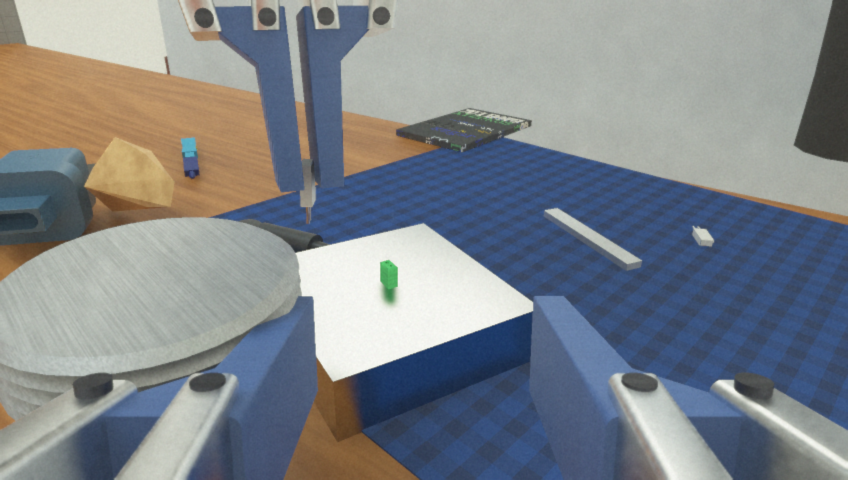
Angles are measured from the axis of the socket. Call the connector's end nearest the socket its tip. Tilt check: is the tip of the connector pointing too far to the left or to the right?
left
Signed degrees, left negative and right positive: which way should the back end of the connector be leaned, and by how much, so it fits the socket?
-2°
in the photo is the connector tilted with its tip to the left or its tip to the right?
left
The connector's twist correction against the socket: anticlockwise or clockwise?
The twist correction is anticlockwise.
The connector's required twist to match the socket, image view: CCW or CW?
CCW
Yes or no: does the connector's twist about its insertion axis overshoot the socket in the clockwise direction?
Yes
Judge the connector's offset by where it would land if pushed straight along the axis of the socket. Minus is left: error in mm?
-25.6 mm
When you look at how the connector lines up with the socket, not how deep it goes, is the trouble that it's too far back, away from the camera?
No
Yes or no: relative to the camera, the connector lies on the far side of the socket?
No
